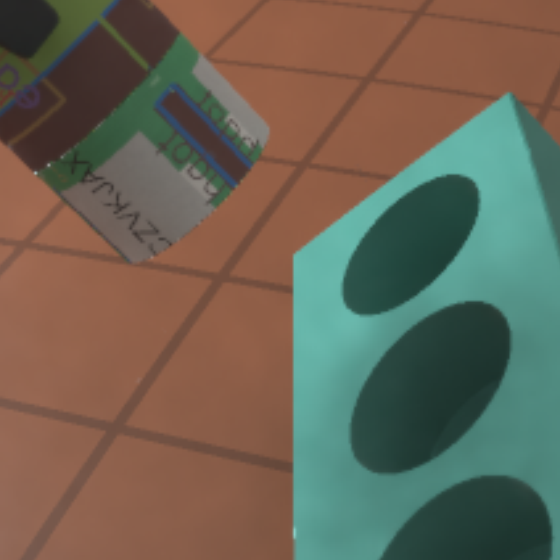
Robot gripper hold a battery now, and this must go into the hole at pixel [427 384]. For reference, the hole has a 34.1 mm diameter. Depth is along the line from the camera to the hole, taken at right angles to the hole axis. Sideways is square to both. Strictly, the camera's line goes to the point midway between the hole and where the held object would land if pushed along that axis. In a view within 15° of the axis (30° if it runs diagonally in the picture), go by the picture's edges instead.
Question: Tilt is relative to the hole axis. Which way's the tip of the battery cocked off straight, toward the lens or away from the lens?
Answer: Toward
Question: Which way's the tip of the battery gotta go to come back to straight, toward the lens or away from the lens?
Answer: Away
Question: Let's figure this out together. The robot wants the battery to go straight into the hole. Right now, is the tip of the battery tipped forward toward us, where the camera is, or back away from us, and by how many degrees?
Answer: Forward toward us, 4 degrees.
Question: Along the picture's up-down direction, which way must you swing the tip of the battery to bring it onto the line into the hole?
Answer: Upward
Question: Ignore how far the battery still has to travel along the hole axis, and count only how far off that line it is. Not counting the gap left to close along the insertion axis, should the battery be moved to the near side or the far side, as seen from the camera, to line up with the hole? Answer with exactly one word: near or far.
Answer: near
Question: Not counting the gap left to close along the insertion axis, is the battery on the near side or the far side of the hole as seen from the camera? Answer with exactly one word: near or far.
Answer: far
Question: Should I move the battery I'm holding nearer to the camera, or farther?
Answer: I should move it nearer.
